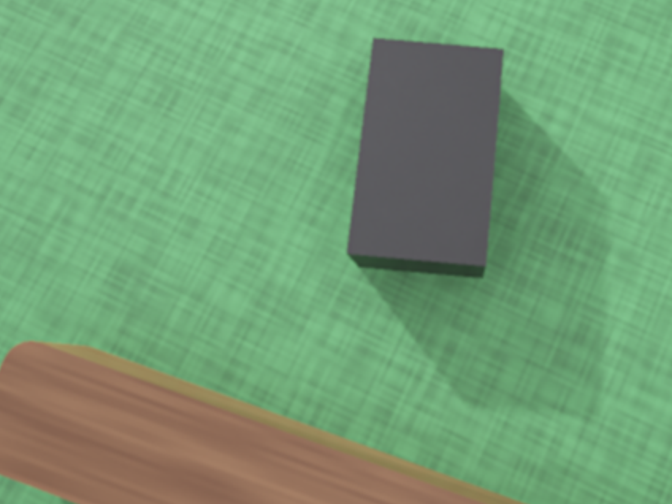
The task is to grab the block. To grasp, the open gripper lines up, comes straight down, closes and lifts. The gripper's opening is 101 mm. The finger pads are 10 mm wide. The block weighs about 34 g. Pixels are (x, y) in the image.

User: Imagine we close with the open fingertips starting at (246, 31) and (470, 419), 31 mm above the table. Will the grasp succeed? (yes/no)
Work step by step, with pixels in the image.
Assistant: Way in: clear.
Between the pads: nothing. They close 10 mm short of it.
Answer: no
